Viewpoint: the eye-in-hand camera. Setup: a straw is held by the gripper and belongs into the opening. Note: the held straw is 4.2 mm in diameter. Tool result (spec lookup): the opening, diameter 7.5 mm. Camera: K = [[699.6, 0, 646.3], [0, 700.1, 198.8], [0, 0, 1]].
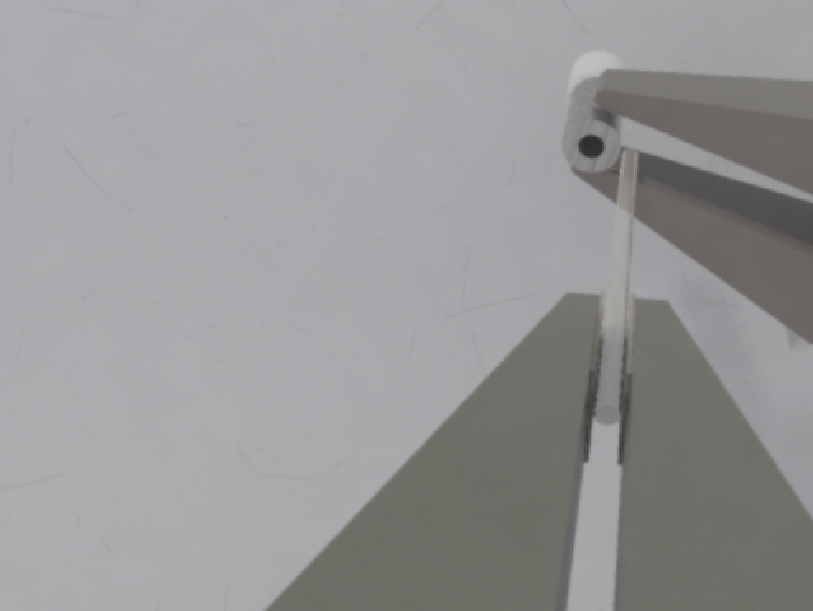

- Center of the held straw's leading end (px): [629, 155]
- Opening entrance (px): [591, 146]
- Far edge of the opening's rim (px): [590, 158]
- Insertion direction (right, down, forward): [-0.01, -0.52, 0.85]
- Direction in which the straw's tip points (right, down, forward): [0.01, -0.41, 0.91]
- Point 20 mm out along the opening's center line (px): [587, 182]
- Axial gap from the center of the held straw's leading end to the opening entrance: 1.2 mm
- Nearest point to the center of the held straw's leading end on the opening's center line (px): [591, 148]
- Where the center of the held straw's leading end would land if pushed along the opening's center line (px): [629, 153]
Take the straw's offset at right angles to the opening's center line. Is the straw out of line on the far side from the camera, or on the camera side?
On the far side from the camera, 1.2 mm.
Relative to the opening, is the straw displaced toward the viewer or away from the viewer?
Away from the viewer
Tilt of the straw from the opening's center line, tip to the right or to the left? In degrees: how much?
Right, 2°
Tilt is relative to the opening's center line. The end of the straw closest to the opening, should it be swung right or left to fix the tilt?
It should be swung left.
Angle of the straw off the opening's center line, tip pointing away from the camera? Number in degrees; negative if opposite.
7
